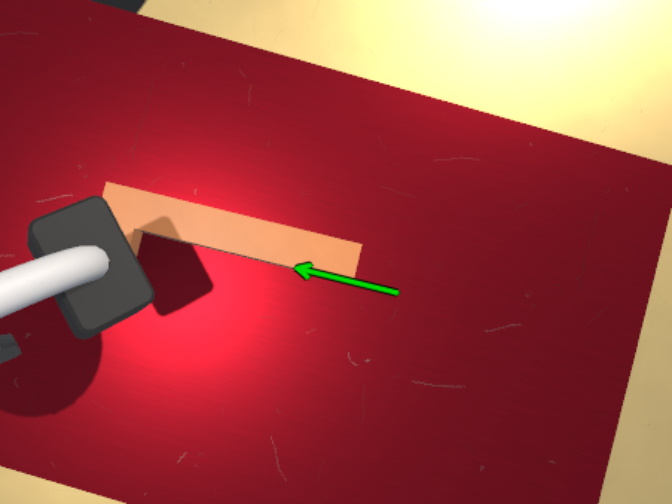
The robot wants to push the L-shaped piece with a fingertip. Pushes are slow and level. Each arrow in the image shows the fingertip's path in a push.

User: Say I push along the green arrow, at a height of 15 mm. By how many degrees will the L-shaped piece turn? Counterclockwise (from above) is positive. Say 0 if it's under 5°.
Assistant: 0

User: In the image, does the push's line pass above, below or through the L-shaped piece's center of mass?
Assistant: Through it

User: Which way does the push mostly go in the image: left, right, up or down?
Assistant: left

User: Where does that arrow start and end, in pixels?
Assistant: From (396, 292) to (297, 268)
